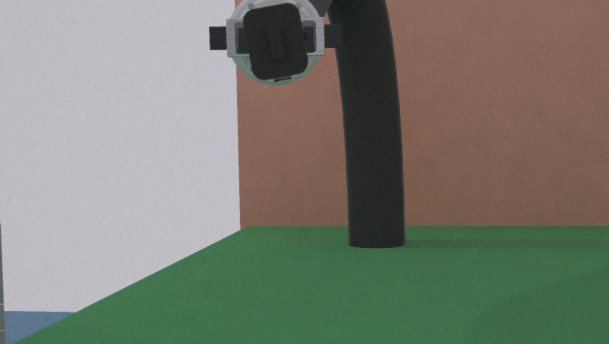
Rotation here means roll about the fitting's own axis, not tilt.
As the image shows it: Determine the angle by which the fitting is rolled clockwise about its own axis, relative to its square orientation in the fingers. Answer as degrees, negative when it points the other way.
-9
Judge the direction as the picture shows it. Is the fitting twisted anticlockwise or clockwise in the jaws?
anticlockwise
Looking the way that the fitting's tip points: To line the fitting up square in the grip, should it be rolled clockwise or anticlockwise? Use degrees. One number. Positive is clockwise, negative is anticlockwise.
-9
